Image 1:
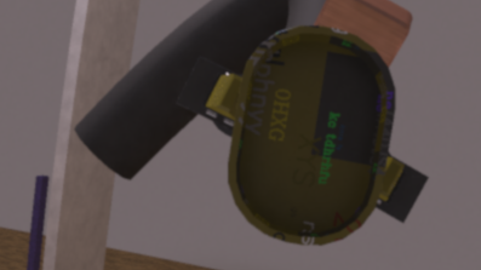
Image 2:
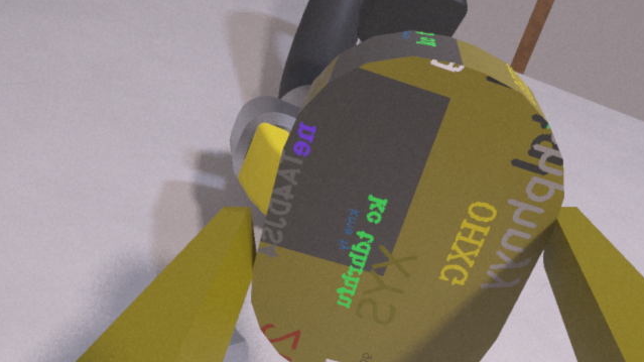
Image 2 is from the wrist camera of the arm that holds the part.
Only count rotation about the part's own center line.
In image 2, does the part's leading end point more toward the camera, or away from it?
Away

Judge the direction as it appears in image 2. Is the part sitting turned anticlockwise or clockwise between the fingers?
Clockwise

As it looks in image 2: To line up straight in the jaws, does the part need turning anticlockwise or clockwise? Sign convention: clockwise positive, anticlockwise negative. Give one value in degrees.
-18
